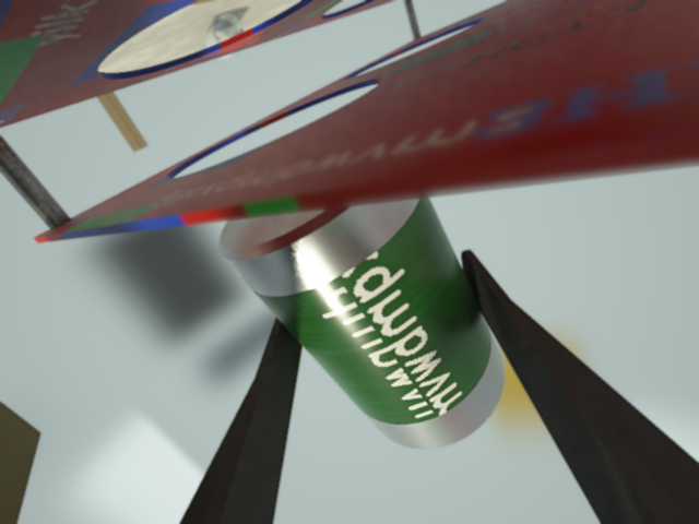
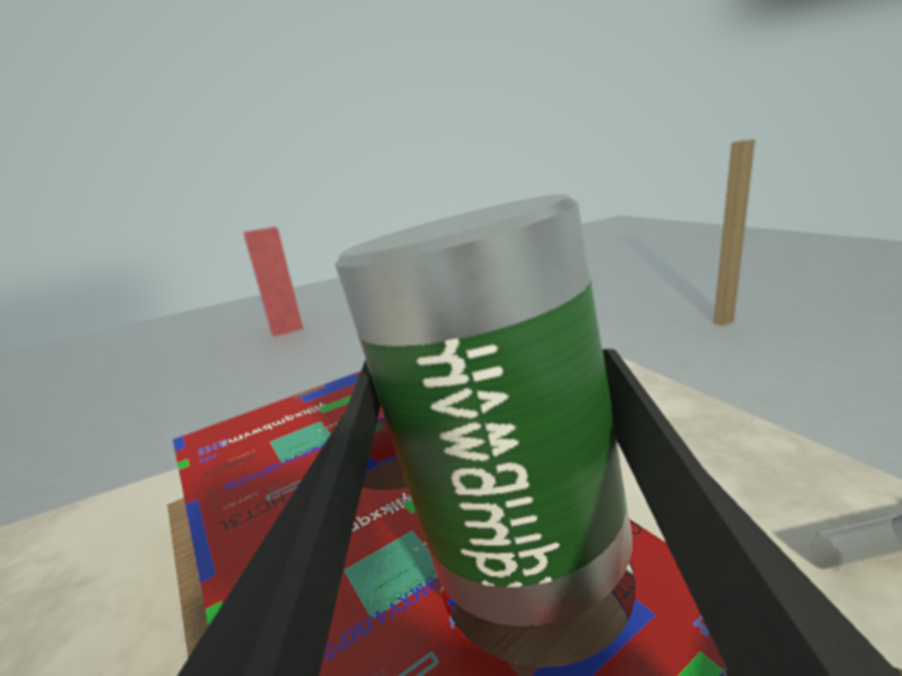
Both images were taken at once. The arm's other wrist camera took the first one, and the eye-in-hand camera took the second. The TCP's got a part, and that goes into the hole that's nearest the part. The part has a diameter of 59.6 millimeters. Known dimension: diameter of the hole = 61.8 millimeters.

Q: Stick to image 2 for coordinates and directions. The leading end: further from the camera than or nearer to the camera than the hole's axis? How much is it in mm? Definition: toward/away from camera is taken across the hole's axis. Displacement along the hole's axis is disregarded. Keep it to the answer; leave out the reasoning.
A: 3.0 mm nearer
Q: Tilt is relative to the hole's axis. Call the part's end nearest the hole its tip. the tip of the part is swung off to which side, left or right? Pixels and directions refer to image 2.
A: right
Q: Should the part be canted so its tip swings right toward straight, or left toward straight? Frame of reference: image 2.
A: Left
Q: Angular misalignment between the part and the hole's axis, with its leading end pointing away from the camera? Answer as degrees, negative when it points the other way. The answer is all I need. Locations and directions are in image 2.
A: -3
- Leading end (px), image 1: [302, 182]
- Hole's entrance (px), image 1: [276, 131]
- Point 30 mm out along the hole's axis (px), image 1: [321, 225]
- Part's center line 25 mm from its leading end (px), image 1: [345, 248]
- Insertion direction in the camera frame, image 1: [-0.37, -0.81, -0.46]
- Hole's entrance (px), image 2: [533, 569]
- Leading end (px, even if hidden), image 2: [530, 542]
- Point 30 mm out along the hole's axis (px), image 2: [528, 496]
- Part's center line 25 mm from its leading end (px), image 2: [513, 474]
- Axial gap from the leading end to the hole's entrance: 14.8 mm
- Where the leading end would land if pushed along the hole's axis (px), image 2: [532, 577]
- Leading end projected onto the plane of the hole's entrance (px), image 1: [278, 131]
